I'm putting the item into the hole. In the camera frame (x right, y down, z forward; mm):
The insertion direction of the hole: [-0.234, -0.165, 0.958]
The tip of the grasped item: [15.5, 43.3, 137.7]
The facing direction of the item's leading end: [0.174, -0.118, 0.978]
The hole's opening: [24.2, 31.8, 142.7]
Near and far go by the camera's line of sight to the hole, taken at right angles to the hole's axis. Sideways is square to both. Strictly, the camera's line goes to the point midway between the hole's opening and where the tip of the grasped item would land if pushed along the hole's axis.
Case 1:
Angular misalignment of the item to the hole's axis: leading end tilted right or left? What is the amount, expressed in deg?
Right, 16°
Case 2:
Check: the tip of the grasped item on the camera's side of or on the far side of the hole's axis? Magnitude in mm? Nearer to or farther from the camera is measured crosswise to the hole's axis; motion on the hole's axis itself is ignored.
Far side, 1.7 mm
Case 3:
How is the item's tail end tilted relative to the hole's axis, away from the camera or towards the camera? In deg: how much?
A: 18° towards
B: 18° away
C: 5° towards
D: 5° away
A
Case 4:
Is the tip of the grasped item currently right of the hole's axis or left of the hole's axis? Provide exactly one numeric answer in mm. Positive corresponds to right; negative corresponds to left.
-14.4
